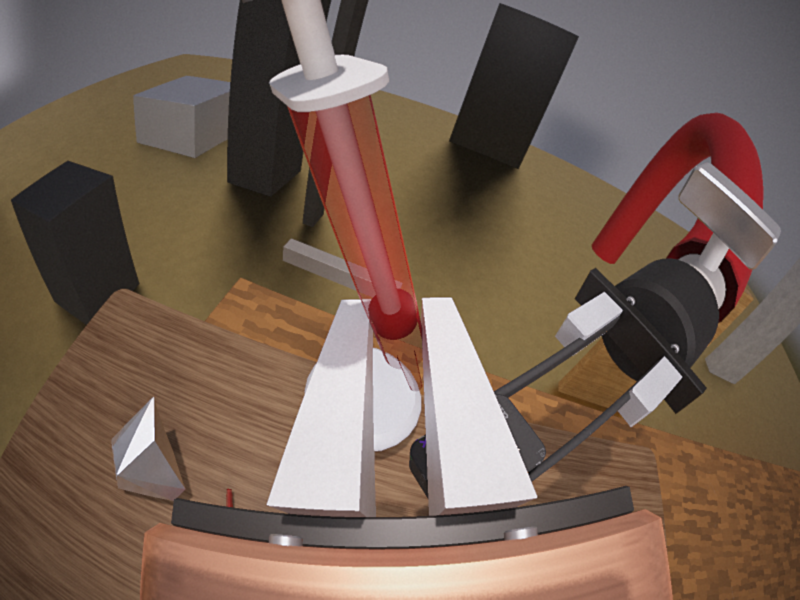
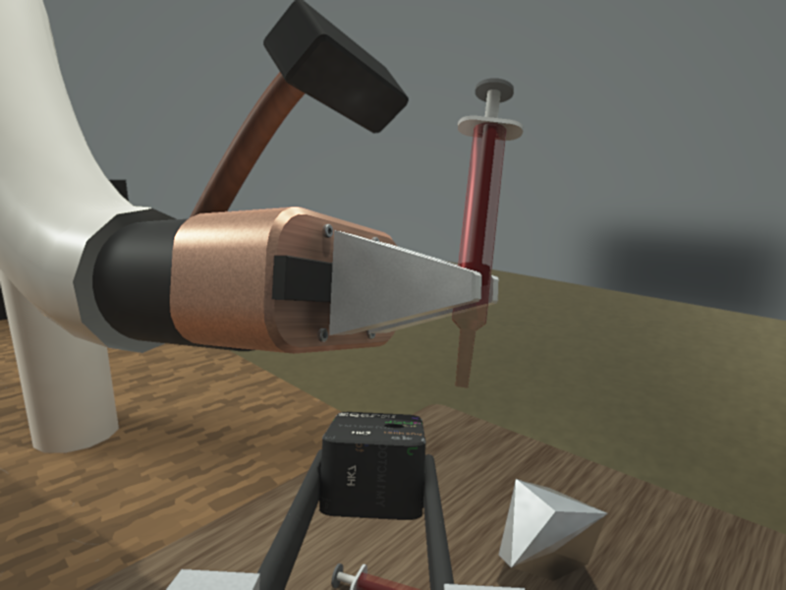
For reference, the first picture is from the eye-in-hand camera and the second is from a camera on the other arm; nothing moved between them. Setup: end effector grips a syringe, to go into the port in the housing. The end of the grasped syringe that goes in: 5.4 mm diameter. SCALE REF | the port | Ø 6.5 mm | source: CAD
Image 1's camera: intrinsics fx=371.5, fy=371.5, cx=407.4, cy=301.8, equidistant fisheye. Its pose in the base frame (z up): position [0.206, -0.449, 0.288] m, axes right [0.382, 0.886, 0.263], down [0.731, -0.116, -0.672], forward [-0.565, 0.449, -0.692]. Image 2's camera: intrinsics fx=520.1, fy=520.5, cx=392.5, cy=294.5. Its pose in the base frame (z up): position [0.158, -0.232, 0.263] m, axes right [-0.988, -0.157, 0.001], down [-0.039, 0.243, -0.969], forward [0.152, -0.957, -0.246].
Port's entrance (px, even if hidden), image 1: (470, 439)
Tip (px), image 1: (415, 385)
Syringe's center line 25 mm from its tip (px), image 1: (403, 345)
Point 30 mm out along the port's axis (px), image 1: (487, 406)
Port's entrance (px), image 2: (394, 426)
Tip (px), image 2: (461, 387)
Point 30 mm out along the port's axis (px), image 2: (398, 332)
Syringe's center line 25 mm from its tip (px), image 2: (469, 314)
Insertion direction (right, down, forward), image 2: [-0.04, 1.00, -0.03]
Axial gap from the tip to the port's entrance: 12.2 mm
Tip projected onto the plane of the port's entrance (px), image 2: (460, 423)
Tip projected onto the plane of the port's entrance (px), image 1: (414, 400)
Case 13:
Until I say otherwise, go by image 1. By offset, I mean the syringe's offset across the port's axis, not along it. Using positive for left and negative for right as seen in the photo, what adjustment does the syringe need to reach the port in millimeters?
-22.0 mm
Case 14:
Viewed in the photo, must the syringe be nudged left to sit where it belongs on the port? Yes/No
No
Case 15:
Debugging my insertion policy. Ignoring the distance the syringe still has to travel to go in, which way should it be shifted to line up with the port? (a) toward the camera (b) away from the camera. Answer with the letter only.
a
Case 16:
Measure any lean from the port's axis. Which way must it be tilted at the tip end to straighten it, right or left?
left
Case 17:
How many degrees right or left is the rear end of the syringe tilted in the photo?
9° left.
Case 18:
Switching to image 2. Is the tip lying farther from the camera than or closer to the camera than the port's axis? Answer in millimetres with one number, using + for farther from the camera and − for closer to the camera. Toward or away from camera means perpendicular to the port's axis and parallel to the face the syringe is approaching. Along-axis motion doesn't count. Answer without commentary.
9.8
